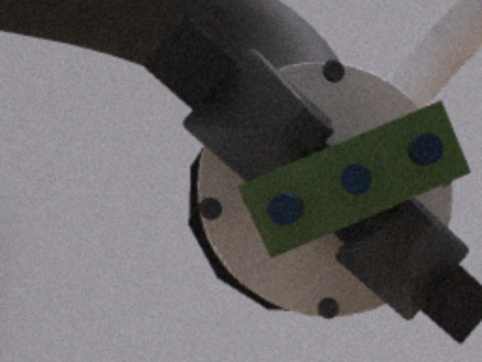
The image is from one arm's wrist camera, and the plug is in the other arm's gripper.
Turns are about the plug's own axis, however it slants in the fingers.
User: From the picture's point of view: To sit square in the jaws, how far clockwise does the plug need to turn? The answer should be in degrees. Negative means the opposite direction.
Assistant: -24.5

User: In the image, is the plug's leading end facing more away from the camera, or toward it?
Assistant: toward
